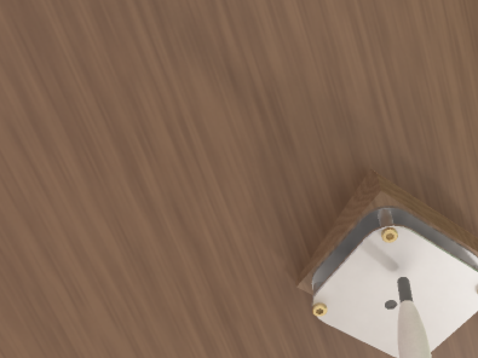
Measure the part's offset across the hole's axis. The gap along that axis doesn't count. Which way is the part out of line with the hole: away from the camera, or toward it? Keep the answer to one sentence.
It is out of line toward the camera.
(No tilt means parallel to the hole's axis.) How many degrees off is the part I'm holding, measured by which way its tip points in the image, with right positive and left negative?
4°
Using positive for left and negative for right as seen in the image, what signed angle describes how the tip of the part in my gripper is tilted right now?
-4°
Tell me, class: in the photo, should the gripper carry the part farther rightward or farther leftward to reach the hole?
It should carry it farther leftward.
